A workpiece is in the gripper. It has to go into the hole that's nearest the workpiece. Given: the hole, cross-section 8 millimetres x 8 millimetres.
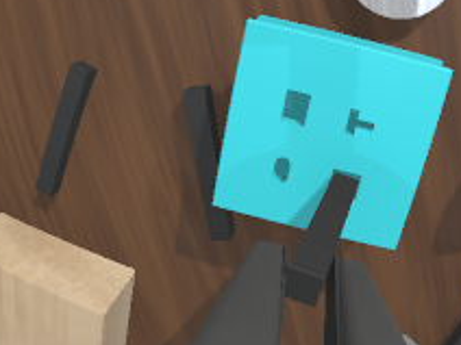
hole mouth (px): (343, 185)
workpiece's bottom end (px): (343, 187)
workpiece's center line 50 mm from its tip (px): (304, 280)
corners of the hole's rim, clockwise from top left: (333, 169), (360, 176), (353, 201), (326, 194)
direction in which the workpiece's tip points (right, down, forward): [0.20, -0.27, 0.94]
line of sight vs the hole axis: 23°
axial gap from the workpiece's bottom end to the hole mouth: 1.5 mm
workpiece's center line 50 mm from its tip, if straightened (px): (336, 288)
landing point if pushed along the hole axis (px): (343, 185)
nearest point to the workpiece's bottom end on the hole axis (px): (343, 187)
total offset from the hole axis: 0.2 mm
